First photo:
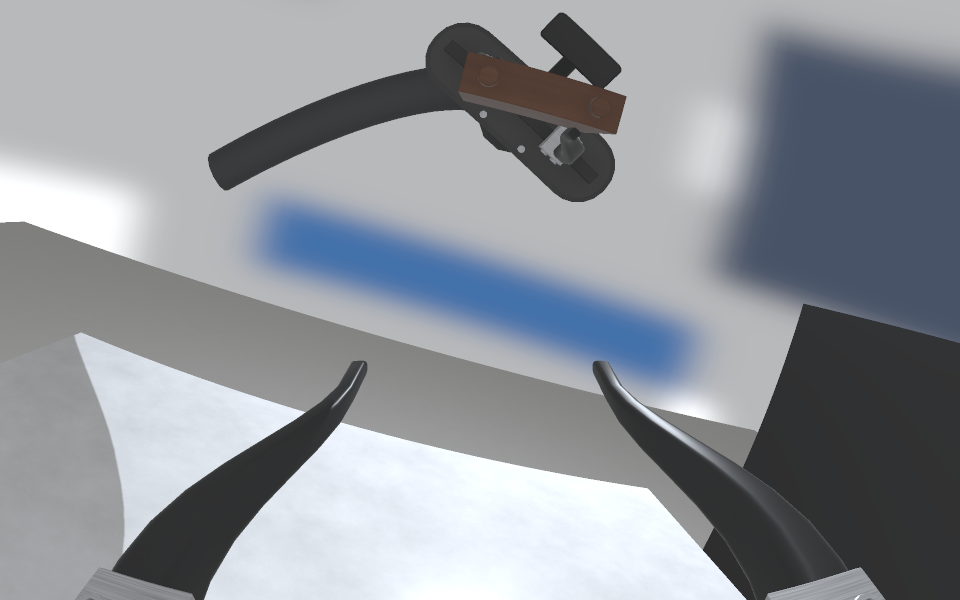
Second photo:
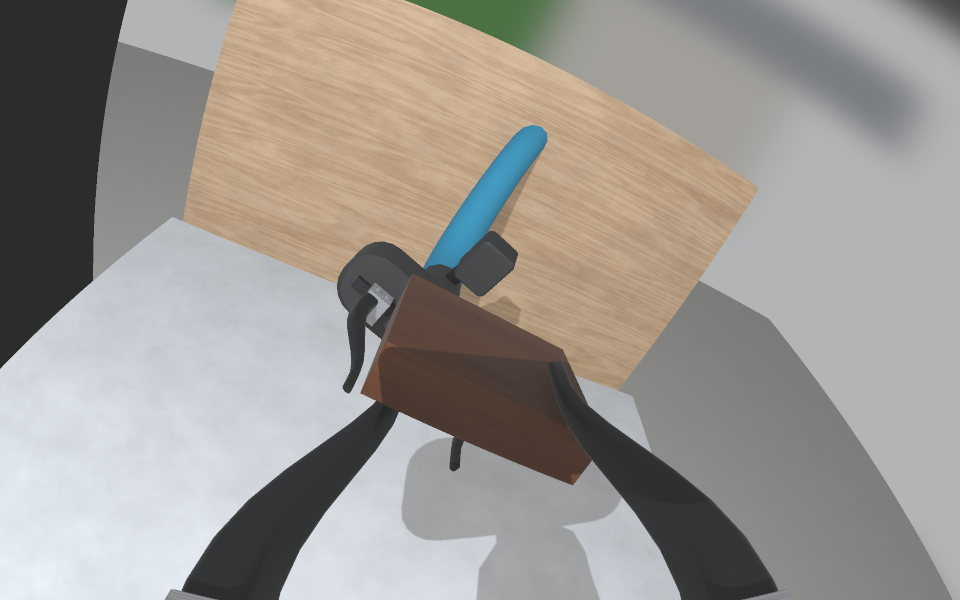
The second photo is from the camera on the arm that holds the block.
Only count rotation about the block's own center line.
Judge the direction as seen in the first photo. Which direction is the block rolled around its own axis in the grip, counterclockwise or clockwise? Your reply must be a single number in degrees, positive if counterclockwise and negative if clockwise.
28.6
